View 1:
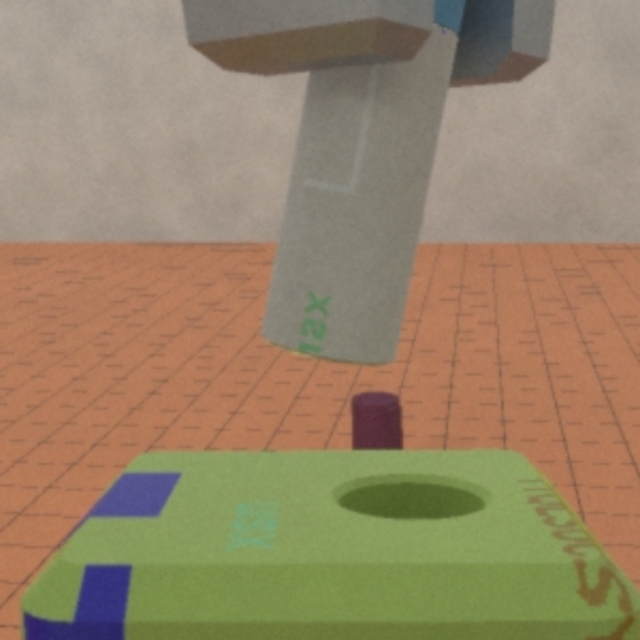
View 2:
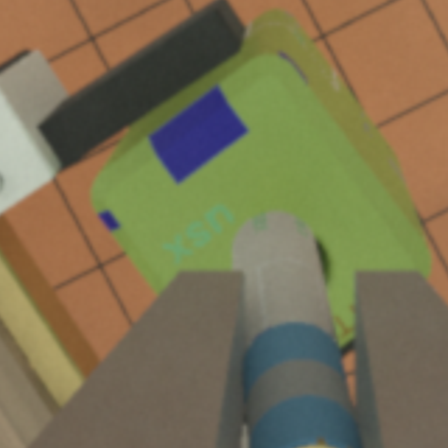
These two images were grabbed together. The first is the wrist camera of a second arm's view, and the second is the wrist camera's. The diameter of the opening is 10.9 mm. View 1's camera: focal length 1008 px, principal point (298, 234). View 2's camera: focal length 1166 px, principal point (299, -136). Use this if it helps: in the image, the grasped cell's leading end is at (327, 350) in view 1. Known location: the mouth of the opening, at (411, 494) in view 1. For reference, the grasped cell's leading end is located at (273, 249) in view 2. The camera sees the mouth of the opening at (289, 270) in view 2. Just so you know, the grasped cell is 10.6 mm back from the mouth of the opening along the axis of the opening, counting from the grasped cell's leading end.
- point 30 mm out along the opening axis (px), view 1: (407, 91)
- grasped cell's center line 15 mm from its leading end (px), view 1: (363, 157)
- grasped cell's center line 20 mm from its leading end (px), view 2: (288, 340)
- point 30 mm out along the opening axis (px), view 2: (287, 365)
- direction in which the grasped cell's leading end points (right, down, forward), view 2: [-0.10, -0.16, 0.98]
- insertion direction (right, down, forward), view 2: [0.00, 0.01, 1.00]
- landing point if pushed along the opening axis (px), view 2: (275, 224)
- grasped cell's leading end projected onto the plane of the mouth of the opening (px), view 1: (328, 487)
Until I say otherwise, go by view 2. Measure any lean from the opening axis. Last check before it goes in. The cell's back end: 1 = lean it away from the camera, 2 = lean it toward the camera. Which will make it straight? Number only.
2
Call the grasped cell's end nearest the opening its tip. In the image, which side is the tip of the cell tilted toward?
Left
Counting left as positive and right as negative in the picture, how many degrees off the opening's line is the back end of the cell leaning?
-6°
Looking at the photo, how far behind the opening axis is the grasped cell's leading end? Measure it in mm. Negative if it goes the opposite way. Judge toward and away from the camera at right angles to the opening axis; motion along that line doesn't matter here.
-6
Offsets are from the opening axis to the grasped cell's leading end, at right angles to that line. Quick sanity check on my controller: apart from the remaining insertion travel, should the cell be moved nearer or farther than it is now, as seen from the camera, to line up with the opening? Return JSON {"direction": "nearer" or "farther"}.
{"direction": "farther"}
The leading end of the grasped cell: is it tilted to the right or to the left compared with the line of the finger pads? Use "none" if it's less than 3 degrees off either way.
left
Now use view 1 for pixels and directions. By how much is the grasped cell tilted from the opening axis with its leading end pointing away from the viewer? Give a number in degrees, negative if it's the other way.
1
